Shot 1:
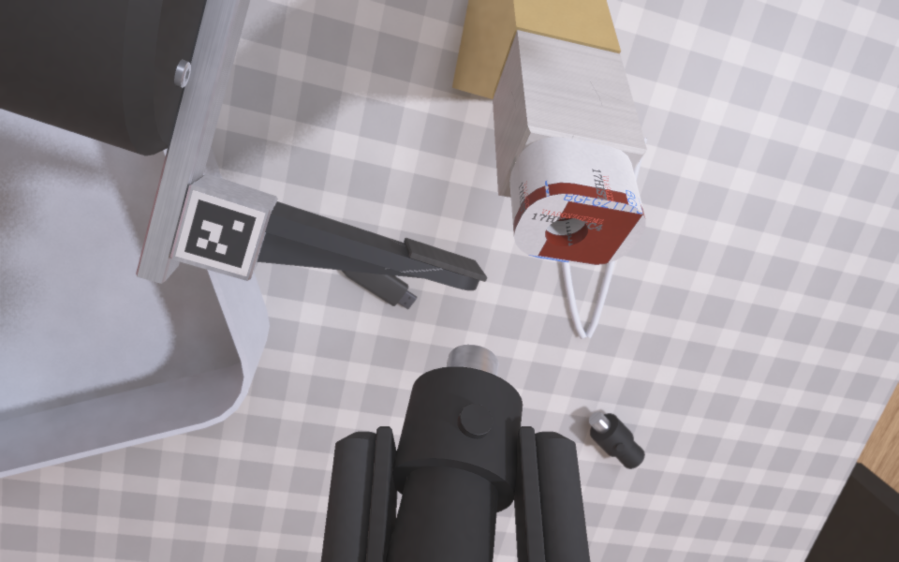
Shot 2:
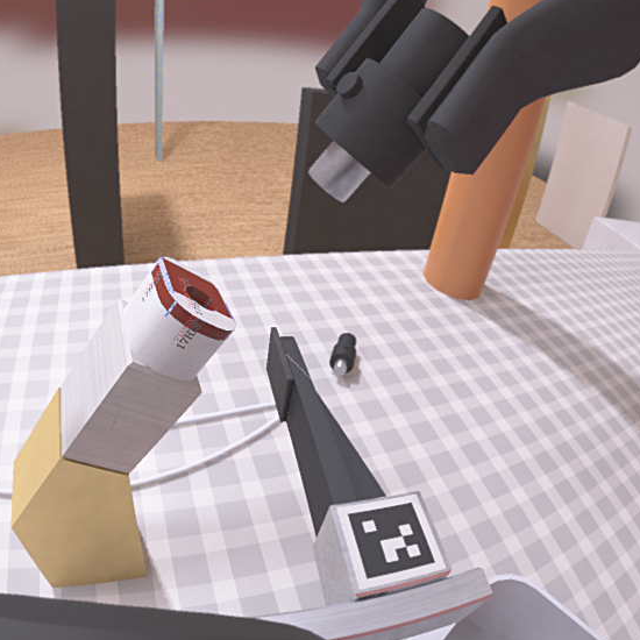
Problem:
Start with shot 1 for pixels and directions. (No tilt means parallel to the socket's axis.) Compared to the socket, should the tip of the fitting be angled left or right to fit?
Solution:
Left.
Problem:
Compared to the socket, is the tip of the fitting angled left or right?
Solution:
Right.
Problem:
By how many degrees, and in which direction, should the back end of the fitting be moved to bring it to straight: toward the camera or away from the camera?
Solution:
7.9°, away from the camera
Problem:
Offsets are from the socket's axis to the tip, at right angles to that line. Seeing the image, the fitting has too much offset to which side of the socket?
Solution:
The left
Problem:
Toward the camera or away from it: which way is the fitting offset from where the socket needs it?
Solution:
Toward
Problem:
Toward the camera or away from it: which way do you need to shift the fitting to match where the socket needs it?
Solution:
Away
